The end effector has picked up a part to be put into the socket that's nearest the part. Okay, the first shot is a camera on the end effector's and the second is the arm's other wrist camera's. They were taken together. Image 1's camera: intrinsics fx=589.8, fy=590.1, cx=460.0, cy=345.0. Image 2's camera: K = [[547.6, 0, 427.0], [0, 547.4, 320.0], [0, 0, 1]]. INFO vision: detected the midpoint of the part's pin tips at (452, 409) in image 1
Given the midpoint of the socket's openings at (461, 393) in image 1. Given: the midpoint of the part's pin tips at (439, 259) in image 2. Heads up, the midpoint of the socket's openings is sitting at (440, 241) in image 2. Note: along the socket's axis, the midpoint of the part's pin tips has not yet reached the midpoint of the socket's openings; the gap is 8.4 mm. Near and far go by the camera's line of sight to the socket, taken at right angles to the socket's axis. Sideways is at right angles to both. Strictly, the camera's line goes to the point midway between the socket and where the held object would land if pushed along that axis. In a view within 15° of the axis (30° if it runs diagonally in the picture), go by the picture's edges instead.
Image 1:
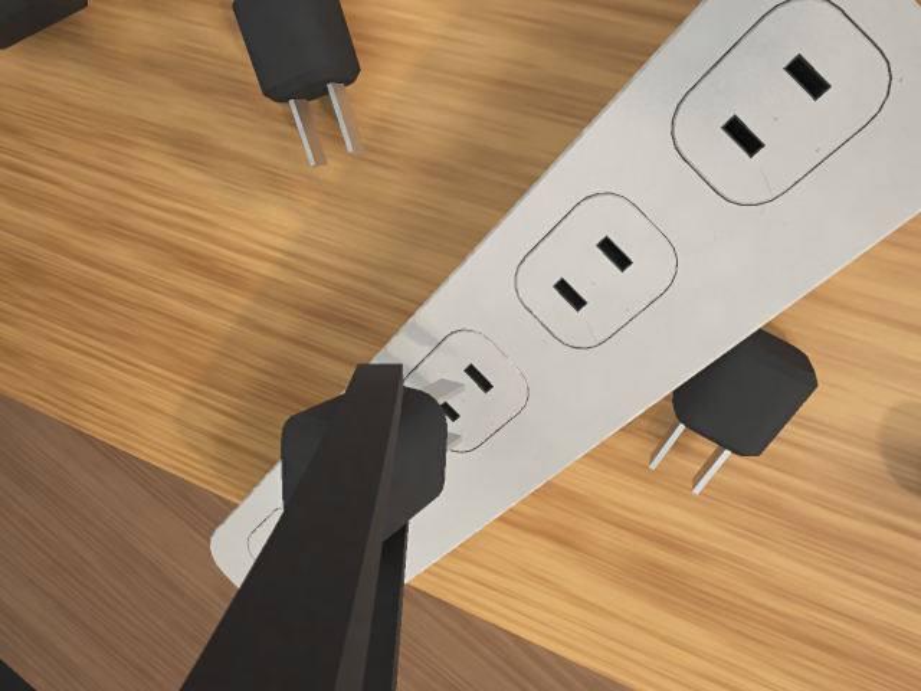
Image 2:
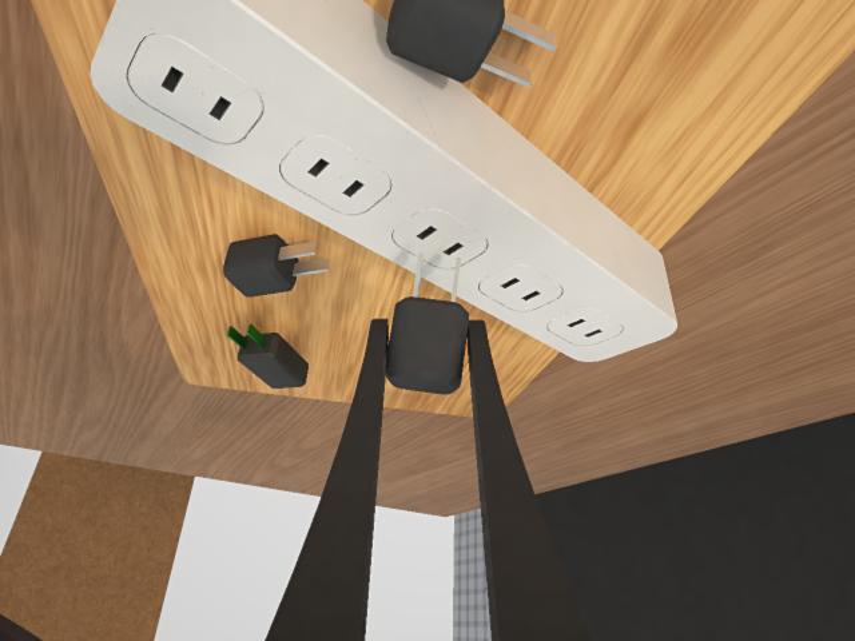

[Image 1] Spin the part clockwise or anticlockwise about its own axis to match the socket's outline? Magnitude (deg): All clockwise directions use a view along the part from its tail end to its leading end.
41 degrees clockwise

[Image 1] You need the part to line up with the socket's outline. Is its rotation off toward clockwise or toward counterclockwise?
It's off toward counterclockwise.

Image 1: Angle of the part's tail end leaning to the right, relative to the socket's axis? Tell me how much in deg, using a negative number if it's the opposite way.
-12

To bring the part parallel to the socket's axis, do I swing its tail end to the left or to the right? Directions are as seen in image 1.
right

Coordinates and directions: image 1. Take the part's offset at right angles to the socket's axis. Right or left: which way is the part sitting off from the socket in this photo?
right

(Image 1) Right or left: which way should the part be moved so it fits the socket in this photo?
left
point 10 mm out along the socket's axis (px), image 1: (447, 411)
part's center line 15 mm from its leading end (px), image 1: (416, 431)
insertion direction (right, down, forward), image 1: [0.34, -0.34, 0.88]
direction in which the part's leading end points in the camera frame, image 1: [0.50, -0.22, 0.84]
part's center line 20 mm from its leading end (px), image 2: (432, 313)
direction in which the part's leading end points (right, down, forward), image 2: [0.13, -0.93, 0.34]
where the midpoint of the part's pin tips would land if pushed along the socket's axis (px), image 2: (440, 239)
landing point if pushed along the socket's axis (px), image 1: (464, 394)
